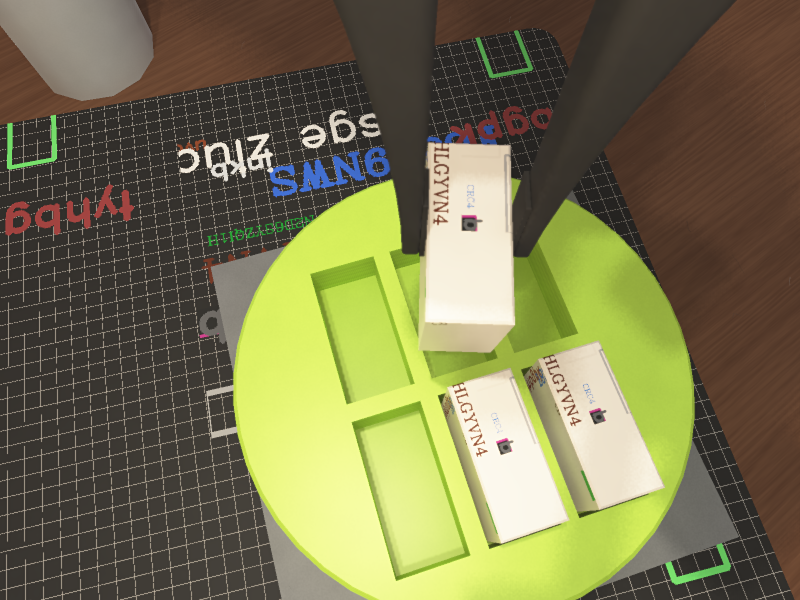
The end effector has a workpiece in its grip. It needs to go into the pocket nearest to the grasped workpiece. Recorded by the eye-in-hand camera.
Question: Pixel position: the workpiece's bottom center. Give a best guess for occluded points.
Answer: (454, 274)
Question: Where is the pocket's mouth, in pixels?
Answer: (441, 303)
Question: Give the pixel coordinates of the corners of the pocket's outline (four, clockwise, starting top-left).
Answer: (389, 251), (450, 234), (497, 358), (431, 378)
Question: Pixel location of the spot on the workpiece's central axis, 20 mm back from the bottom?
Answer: (460, 255)
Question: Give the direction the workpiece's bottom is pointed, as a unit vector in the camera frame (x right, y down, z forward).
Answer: [-0.02, 0.27, 0.96]
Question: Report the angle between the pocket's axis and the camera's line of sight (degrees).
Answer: 21
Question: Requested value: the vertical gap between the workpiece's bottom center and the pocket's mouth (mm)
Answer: 41.5
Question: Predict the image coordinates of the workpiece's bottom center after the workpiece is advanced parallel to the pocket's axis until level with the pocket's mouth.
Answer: (445, 314)
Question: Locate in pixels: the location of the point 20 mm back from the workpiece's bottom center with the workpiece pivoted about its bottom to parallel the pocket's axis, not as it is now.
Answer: (459, 250)
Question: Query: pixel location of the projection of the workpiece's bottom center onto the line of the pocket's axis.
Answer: (449, 262)
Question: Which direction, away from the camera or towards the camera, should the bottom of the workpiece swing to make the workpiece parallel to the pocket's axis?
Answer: Towards
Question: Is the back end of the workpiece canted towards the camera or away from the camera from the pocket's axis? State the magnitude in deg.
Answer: 5 degrees towards
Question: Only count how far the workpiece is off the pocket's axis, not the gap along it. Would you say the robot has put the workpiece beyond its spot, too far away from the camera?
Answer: No
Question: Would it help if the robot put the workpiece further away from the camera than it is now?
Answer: Yes
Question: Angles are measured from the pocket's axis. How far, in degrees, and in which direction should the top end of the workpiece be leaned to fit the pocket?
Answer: 2° to the left
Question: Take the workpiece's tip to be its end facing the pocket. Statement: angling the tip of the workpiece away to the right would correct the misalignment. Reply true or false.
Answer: true
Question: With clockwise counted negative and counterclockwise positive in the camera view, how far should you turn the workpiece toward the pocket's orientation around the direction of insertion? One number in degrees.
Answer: +19°
